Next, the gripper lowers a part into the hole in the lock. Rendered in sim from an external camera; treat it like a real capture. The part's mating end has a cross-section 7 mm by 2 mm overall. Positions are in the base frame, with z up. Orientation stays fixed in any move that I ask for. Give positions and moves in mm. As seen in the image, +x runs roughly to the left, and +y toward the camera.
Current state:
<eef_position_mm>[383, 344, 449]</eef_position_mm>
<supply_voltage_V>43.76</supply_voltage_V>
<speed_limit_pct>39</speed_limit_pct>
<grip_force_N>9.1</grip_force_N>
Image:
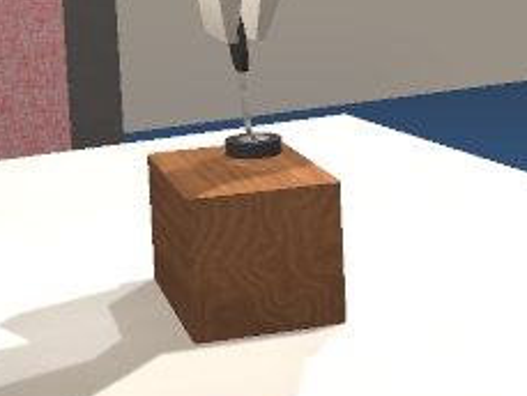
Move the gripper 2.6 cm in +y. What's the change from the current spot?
[0, 26, 0]
